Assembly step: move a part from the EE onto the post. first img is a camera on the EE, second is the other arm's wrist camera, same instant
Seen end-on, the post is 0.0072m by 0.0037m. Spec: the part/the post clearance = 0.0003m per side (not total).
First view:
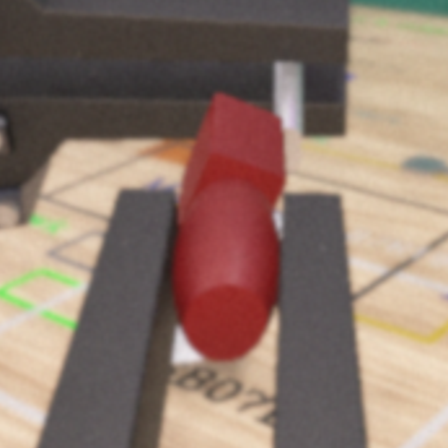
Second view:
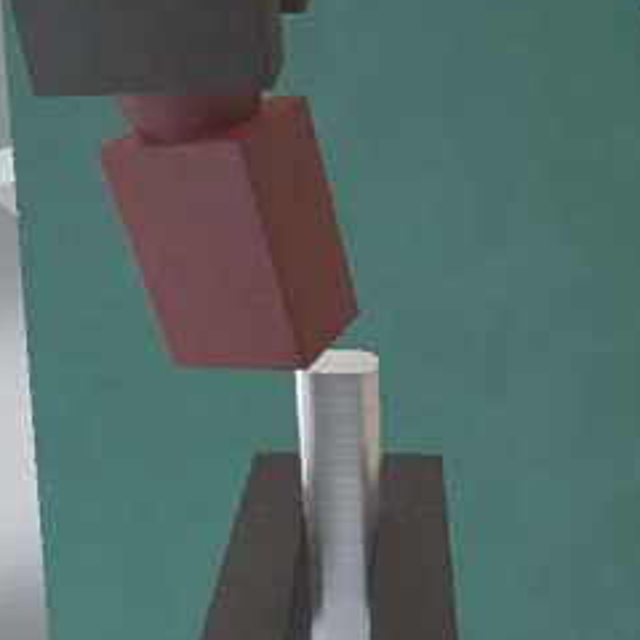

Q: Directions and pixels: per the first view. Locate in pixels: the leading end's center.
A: (232, 147)
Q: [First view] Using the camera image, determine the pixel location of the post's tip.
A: (288, 150)
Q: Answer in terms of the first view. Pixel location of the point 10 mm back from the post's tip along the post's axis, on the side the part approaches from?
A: (287, 198)
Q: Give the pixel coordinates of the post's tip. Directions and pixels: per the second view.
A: (336, 361)
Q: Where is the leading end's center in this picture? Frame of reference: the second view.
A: (267, 341)
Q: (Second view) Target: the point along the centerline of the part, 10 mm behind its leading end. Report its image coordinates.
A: (229, 218)
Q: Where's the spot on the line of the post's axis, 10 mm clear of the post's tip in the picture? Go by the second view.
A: (332, 252)
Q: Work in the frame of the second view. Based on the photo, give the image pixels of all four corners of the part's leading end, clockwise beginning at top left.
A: (169, 368), (231, 312), (364, 313), (308, 373)
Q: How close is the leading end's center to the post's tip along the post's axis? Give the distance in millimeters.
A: 6 mm
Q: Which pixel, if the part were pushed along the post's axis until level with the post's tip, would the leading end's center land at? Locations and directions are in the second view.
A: (272, 404)
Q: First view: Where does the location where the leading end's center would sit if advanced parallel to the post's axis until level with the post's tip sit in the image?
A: (234, 121)
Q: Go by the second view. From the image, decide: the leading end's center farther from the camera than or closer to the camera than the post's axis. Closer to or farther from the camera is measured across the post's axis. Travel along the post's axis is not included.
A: closer
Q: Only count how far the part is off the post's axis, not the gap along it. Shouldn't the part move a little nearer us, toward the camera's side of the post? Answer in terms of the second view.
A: No
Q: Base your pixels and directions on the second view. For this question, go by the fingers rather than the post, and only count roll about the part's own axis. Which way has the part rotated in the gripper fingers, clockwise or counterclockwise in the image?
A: Clockwise
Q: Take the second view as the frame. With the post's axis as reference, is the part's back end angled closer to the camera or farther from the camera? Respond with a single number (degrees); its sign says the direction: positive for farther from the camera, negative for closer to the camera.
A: +3.7
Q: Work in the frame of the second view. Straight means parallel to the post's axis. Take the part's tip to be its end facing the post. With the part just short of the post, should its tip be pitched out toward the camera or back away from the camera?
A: Back away from the camera
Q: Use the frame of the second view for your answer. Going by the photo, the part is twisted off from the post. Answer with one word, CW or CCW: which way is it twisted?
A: CW
